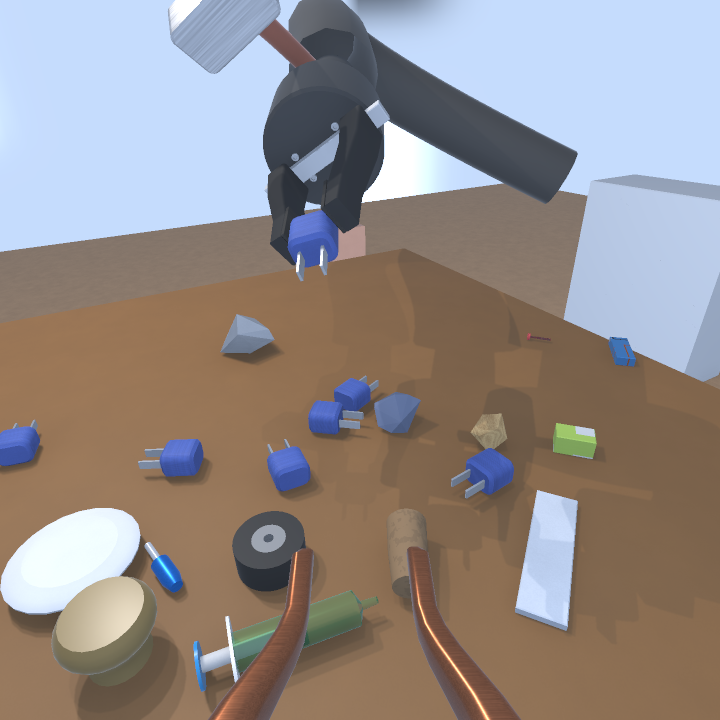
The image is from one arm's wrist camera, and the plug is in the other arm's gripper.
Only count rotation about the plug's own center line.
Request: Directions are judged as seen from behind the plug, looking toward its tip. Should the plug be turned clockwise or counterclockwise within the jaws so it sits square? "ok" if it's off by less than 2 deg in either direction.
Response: clockwise
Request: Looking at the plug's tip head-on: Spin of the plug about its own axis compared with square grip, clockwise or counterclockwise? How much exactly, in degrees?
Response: 19 deg clockwise
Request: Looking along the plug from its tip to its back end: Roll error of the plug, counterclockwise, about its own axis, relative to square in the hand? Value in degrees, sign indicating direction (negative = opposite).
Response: -19
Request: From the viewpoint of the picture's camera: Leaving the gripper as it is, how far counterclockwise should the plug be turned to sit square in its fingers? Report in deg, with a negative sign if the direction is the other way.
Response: 19
